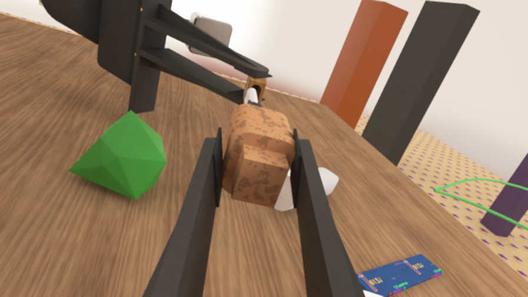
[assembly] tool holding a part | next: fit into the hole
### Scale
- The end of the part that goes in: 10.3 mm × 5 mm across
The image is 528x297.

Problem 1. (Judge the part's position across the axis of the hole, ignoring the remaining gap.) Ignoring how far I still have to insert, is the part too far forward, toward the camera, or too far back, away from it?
It's too far forward.
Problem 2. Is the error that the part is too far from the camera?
No
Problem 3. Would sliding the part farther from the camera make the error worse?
No
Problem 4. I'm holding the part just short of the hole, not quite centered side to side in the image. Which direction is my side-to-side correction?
Rightward.
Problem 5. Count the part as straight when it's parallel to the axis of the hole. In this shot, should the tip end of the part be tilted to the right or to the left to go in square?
It should be tilted to the right.
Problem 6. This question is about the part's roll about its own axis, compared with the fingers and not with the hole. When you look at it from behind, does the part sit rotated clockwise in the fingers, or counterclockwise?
clockwise
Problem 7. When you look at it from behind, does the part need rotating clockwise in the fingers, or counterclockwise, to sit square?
counterclockwise
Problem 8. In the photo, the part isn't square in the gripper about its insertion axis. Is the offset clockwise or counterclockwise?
Clockwise
